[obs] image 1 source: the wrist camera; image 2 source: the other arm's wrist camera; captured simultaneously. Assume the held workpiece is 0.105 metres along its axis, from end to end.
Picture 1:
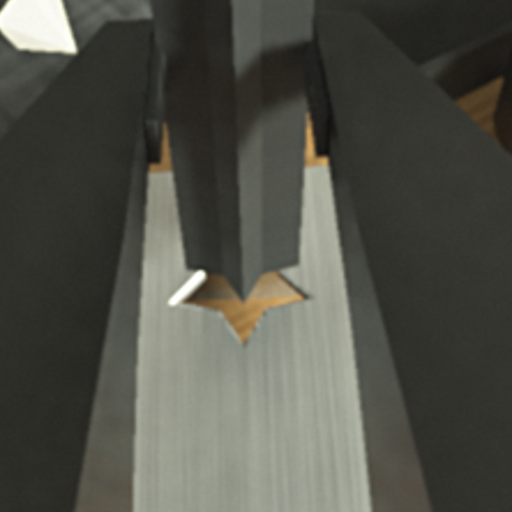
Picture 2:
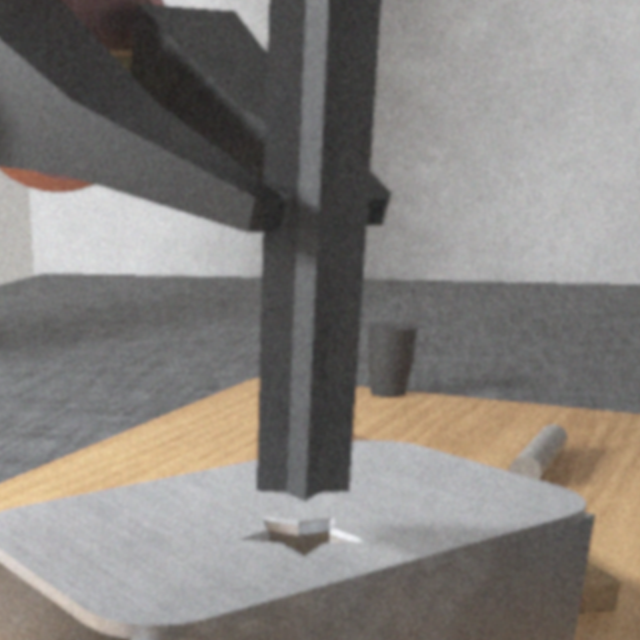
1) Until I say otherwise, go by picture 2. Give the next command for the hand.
It's lined up and straight, so push it straight in.
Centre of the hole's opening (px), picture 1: (241, 280)
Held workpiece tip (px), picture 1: (241, 252)
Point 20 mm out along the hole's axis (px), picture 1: (239, 225)
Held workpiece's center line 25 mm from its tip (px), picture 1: (238, 173)
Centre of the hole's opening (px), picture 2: (300, 533)
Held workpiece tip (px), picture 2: (301, 486)
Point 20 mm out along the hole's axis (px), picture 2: (304, 440)
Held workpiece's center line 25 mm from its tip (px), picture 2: (307, 365)
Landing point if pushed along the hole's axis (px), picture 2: (299, 533)
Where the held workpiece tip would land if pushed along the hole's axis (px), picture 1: (242, 279)
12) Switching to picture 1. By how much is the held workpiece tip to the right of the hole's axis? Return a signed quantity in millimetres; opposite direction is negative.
0.3
